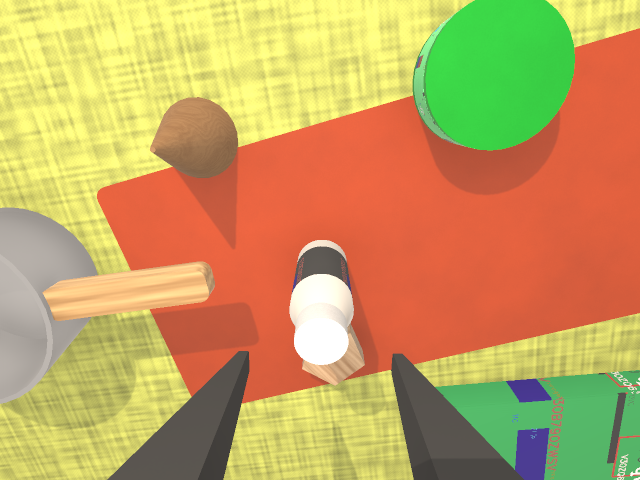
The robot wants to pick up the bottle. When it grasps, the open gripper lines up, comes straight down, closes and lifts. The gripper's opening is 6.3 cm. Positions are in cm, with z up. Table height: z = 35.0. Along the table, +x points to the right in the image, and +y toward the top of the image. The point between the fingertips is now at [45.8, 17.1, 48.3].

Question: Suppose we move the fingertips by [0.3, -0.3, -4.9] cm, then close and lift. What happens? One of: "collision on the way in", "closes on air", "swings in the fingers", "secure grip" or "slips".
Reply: secure grip

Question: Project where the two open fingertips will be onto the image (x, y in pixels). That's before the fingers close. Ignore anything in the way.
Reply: [270, 311] and [381, 313]
